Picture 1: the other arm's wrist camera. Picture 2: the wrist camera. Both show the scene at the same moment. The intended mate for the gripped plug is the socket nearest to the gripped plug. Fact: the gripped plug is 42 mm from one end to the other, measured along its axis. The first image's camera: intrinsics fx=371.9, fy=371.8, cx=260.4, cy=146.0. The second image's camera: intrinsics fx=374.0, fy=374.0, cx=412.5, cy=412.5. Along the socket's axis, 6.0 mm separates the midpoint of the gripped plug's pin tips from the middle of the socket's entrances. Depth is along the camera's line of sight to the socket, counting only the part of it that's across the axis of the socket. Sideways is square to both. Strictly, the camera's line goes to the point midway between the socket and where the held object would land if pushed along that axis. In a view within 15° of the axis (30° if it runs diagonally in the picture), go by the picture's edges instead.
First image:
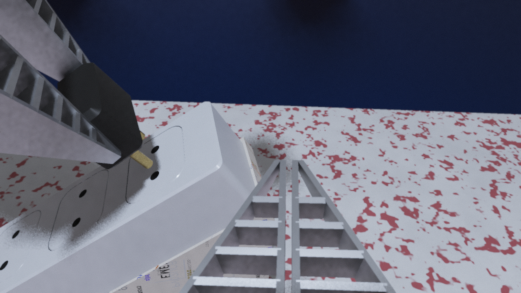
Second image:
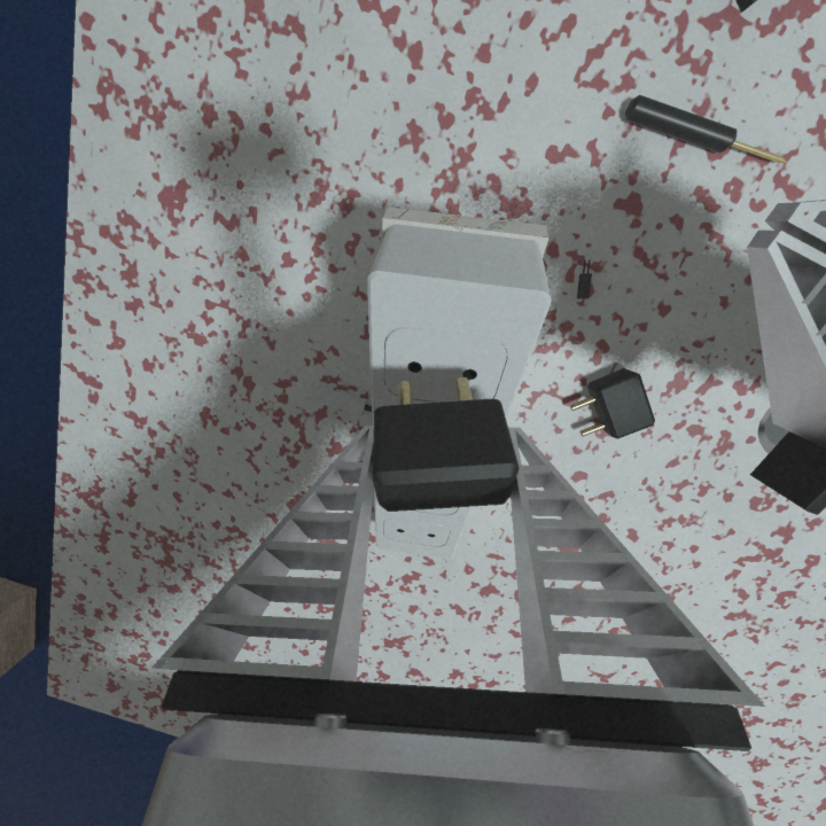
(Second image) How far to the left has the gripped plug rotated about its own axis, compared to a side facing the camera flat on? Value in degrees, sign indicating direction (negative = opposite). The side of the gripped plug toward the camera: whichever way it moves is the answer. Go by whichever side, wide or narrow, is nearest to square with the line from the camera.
-4.0
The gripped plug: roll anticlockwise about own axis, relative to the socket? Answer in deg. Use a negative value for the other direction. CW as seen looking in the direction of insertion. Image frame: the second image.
+6.6
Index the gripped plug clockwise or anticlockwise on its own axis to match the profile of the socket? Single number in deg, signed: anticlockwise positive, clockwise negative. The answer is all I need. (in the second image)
-6.6
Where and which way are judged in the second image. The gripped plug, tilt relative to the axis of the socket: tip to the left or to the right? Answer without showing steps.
Left
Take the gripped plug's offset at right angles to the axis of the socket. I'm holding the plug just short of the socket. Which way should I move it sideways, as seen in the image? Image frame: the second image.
Right.
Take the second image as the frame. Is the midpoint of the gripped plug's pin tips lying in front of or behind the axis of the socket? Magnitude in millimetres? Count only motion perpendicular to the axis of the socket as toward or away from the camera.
0 mm
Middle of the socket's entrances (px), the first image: (154, 162)
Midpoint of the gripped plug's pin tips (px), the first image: (145, 151)
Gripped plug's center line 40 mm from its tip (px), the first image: (76, 97)
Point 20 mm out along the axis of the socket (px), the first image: (124, 134)
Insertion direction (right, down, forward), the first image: [0.47, 0.63, 0.62]
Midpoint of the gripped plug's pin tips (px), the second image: (433, 382)
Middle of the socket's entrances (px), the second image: (442, 370)
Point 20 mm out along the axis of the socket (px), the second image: (437, 414)
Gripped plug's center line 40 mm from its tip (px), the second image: (445, 489)
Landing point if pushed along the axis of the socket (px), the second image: (434, 370)
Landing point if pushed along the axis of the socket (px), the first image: (154, 158)
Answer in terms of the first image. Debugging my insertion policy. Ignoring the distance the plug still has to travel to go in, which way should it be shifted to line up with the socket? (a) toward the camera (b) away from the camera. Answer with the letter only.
a
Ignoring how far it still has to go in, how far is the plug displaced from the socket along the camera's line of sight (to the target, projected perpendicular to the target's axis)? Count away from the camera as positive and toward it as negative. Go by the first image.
+2 mm
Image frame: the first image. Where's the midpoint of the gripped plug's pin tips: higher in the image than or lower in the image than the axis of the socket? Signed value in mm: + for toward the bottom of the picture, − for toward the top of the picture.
-1
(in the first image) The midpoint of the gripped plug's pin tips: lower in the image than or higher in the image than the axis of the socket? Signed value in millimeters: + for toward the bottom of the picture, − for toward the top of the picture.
-1
